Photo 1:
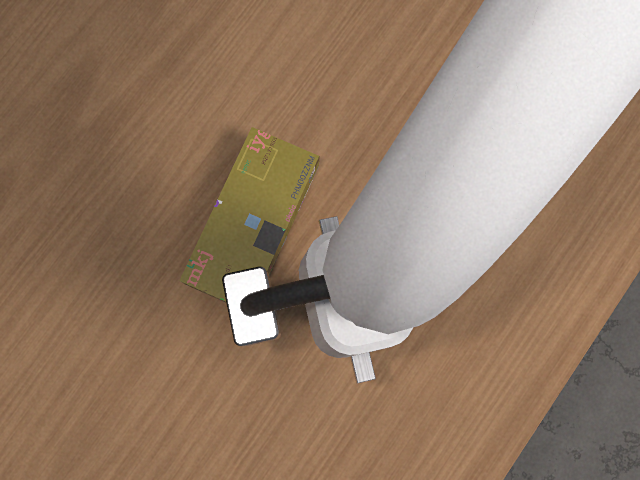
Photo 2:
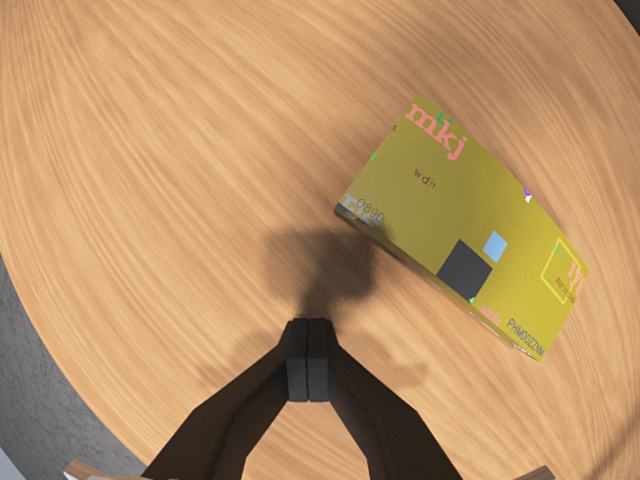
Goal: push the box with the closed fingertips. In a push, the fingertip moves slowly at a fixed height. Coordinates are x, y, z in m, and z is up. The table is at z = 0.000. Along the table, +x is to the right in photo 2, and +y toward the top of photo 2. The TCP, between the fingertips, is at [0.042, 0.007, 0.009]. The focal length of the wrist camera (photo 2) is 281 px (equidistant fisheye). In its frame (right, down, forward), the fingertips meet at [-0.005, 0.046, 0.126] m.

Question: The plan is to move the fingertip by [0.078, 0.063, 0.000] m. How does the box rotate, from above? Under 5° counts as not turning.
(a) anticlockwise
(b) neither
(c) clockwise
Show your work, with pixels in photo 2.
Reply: The push goes from [309, 337] to [468, 205].
In photo 2, it goes mostly right.
The center of mass is at [482, 242]. Projected to the push's height, it's at [475, 241].
The push's line passes above the center of mass.
Pushing right, above the center of mass, turns it clockwise.
Answer: c
